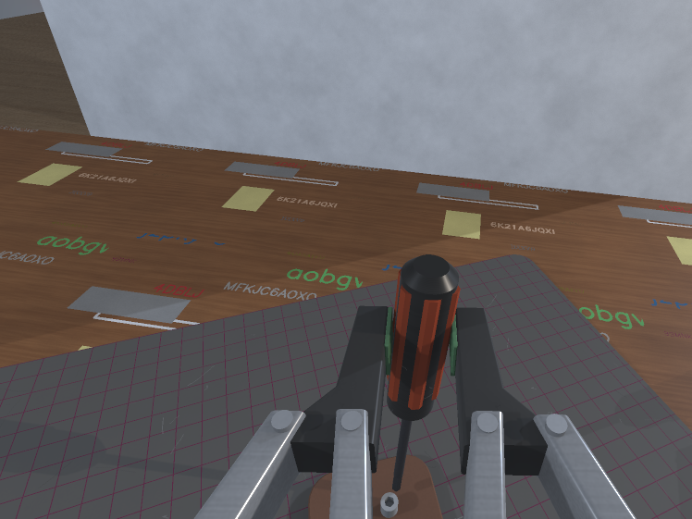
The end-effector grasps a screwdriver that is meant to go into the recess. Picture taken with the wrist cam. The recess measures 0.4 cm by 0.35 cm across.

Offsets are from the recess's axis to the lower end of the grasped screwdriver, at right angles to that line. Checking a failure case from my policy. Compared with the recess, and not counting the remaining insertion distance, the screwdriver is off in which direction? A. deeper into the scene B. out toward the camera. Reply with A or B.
A
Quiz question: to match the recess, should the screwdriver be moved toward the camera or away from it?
Toward it
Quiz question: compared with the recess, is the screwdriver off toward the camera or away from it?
Away from it
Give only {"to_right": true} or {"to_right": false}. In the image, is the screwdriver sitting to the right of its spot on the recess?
{"to_right": true}
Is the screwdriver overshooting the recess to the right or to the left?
right
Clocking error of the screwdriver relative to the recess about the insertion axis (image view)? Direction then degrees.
CW 15.8 deg
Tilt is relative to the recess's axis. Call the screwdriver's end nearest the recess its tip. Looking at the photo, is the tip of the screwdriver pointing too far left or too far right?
It's pointing too far left.
